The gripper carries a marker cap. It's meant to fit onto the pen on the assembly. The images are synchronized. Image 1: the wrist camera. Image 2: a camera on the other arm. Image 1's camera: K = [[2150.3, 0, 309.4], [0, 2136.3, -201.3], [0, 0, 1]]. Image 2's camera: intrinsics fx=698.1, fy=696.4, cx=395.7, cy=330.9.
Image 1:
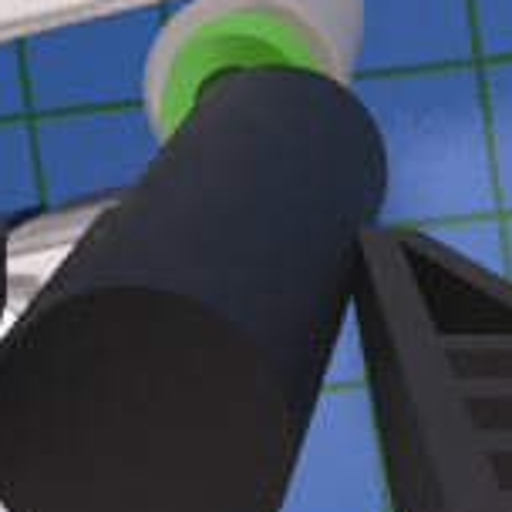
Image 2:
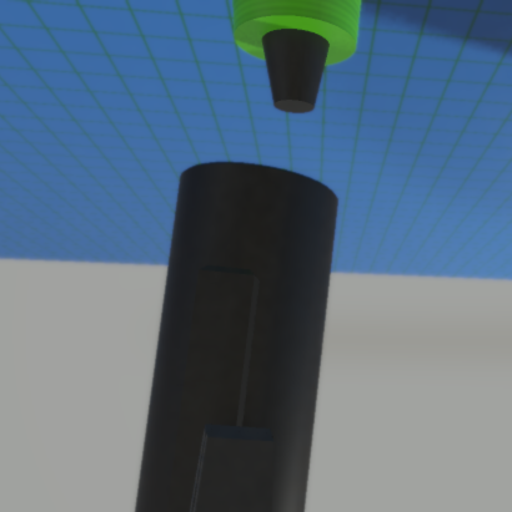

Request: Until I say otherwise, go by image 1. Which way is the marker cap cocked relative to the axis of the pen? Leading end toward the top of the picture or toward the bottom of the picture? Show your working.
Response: Leading end at (281, 168)
30 mm back along its center line: (197, 325)
If it were straight, that would be at (242, 271)
The difference has a component of 55.7 px toward the bottom of the picture
At about 19.77 px/mm, that's 55.7 / 19.77 = 2.8 mm
Its rear end leans asin(2.8 / 30) = 5° that way, so its leading end points toward the top of the picture
Answer: up
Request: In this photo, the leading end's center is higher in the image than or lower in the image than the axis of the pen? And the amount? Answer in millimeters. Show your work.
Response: Leading end at (281, 168), pen at (226, 117)
Gap along the axis ≈ 6.3 mm
Pushed straight on, it lands at (287, 151)
Its miss has a component of 33.8 px toward the bottom of the picture
Scale that way ≈ 14.81 px/mm
Offset = 33.8 / 14.81 = 2.3 mm
Answer: lower, 2.3 mm
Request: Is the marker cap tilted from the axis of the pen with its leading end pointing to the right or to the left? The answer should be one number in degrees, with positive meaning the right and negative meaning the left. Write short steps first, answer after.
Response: Leading end at (281, 168)
30 mm back along its center line: (197, 325)
If it were straight, that would be at (242, 271)
The difference has a component of 45.9 px to the left
At about 19.84 px/mm, that's 45.9 / 19.84 = 2.3 mm
Its rear end leans asin(2.3 / 30) = 4° that way, so its leading end points to the right
Answer: 4
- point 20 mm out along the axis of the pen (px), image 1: (195, 169)
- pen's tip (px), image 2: (294, 106)
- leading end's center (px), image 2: (261, 188)
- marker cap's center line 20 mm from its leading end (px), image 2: (233, 413)
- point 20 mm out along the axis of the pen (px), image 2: (287, 343)
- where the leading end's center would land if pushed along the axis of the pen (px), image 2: (263, 118)
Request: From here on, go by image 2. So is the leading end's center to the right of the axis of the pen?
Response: no
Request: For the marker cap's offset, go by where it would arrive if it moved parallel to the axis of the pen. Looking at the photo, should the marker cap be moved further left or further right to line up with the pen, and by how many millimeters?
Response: Further right, 2.6 mm
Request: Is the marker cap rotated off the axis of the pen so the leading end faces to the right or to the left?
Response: right
